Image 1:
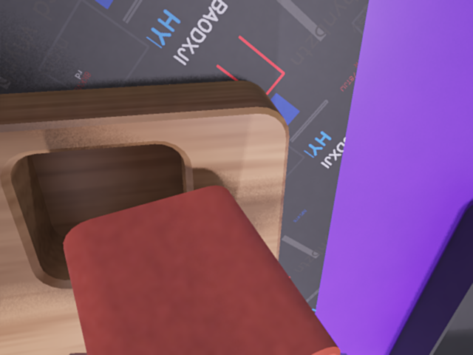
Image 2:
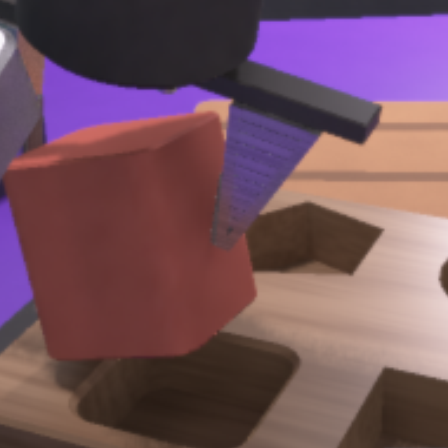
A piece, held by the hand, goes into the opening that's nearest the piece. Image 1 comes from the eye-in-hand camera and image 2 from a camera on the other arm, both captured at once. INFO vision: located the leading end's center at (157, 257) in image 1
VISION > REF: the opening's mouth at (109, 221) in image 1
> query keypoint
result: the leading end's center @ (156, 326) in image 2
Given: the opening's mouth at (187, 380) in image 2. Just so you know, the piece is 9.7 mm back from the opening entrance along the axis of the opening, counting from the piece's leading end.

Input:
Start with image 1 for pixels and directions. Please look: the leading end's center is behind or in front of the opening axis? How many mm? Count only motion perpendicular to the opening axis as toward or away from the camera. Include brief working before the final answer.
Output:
Image 1: leading end at (157, 257), opening at (109, 221)
Image 2: leading end at (156, 326), opening at (187, 380)
Let g be the gap along the axis, d the offset away from image 1's camera, and s the offset to the right in image 1
s ≈ 14.4 mm
In image 1 it looks 9.9 mm out along the axis: 0.61 g + 0.79 d - 0.07 s = 9.9
In image 2 it looks 15.7 mm out along the axis: 0.82 g + 0.47 d + 0.33 s = 15.7
Solving: g = 9.8 mm, d = 6.3 mm
Answer: Behind, 6.3 mm

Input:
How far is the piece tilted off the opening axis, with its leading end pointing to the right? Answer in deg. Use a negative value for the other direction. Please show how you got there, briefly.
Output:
Leading end at (157, 257)
30 mm back along its center line: (194, 342)
If it were straight, that would be at (161, 342)
The difference has a component of 33.7 px to the right
At about 4.03 px/mm, that's 33.7 / 4.03 = 8.4 mm
Its rear end leans asin(8.4 / 30) = 16° that way, so its leading end points to the left
Answer: -16

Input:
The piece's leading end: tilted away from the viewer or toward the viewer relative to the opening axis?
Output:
Toward
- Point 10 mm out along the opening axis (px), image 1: (107, 242)
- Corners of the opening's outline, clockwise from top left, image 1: (0, 160), (184, 144), (192, 267), (45, 287)
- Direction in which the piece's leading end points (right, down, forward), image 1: [-0.44, -0.59, 0.67]
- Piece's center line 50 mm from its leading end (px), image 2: (115, 153)
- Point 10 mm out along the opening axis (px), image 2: (186, 350)
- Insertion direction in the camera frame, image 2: [-0.01, 0.89, 0.46]
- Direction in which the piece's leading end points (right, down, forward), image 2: [0.19, 0.95, 0.24]
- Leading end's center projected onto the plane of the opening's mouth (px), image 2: (157, 355)
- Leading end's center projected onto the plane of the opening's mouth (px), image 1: (156, 236)

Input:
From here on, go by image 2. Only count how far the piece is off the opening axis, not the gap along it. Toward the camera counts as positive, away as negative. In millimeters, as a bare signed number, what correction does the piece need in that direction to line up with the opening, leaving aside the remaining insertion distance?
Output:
13.6

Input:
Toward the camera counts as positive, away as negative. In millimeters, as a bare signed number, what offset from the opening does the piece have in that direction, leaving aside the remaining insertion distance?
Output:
-13.6
